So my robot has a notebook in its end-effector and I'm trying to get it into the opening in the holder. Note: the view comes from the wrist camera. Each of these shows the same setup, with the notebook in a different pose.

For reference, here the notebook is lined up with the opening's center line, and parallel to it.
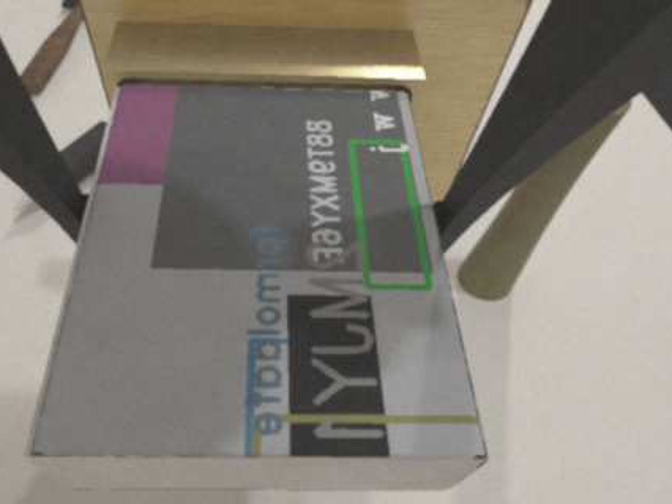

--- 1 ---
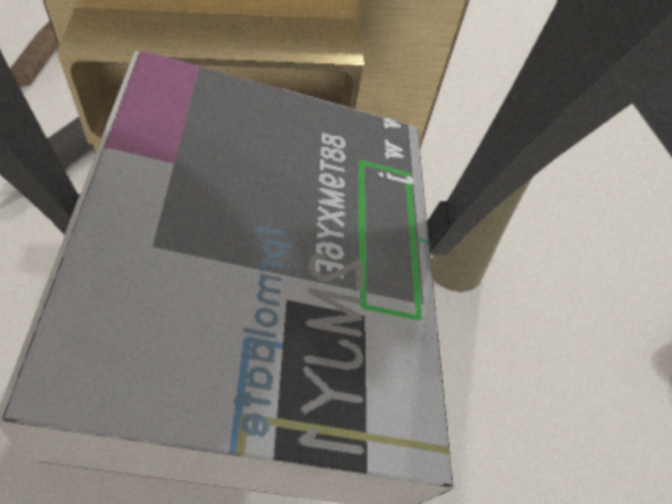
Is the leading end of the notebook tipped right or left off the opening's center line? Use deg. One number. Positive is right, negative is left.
3
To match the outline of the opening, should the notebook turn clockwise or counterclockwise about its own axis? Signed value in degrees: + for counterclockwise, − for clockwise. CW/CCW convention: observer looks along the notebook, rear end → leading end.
11
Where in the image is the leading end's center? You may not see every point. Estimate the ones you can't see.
(276, 127)
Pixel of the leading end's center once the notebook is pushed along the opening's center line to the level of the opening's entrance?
(277, 103)

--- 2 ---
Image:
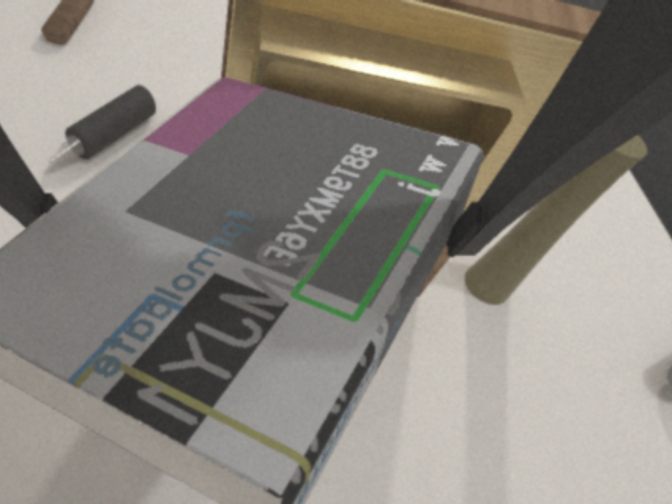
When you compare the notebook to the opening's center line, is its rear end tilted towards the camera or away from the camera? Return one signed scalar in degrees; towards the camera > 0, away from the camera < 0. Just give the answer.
15
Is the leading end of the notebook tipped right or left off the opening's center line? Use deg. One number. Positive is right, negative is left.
27
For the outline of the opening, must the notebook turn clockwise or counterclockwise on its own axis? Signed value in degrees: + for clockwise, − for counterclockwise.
14
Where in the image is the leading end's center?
(337, 147)
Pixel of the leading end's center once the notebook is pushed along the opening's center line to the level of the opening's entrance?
(333, 100)

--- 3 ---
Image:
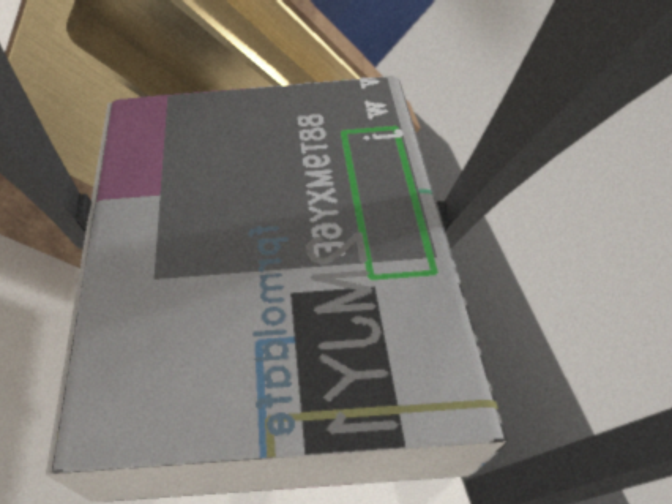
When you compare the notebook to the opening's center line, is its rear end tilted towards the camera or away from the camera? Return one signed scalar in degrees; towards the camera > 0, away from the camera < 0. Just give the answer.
-5
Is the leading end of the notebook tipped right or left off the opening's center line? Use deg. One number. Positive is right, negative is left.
0
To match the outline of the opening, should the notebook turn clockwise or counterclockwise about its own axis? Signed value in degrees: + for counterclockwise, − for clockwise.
-43
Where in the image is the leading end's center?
(257, 125)
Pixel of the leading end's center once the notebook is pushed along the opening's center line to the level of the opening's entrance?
(255, 105)

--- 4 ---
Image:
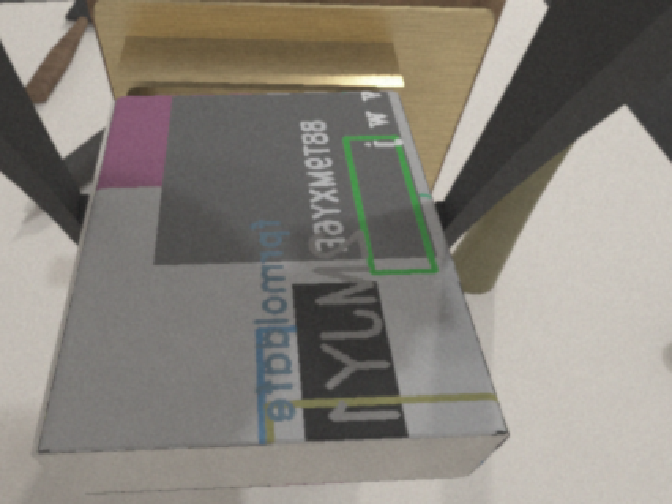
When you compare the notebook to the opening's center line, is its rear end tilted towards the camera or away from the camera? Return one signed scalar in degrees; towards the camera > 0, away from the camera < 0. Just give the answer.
3
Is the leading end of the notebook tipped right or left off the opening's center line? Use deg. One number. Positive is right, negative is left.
-2
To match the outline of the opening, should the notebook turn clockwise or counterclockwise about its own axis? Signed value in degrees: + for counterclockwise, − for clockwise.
-1
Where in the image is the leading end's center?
(258, 132)
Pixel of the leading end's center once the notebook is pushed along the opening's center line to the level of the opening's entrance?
(259, 104)
